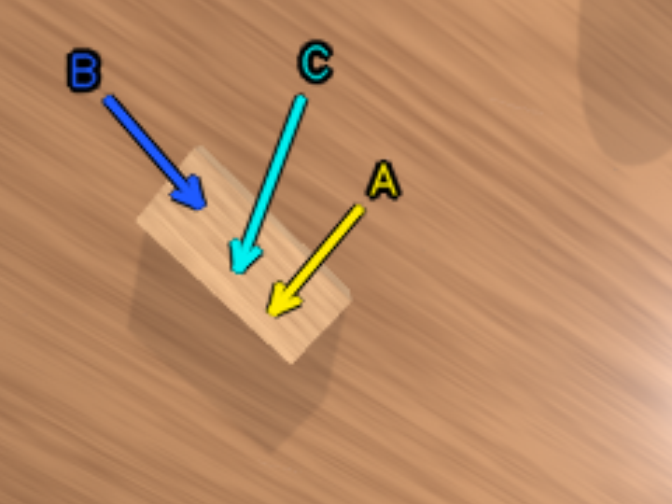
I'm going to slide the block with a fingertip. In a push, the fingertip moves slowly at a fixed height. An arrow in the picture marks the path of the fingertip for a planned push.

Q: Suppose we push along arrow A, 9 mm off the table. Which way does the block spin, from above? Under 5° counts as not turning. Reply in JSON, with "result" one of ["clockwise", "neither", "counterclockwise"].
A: {"result": "clockwise"}
